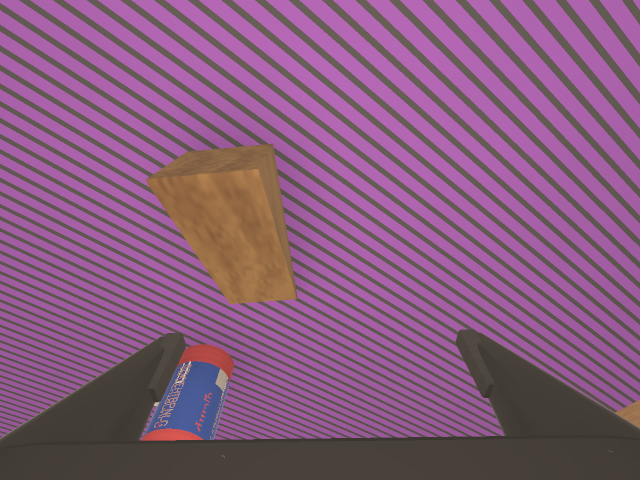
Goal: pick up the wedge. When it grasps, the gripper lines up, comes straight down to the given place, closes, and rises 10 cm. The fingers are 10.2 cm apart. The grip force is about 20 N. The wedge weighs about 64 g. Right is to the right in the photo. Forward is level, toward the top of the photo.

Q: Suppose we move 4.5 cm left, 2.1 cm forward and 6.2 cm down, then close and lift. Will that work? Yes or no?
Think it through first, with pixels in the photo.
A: Open fingertips: [134, 218] and [331, 216]
Their height above the table: 1.6 cm
Way in: clear.
The fingers overlap it by 1.7 cm from their tips.
Width at the pads: 4.4 cm
Once gripped, the pads press on it about 5° from head-on.
Weight: about 64 g
Center of mass: [238, 222], 0.3 cm horizontally from the middle of where it's gripped
The pads can hold that.
Answer: Yes

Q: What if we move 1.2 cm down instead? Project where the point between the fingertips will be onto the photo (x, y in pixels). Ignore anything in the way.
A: [321, 314]

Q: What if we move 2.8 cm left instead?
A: [245, 338]

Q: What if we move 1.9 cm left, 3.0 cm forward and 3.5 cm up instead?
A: [238, 357]
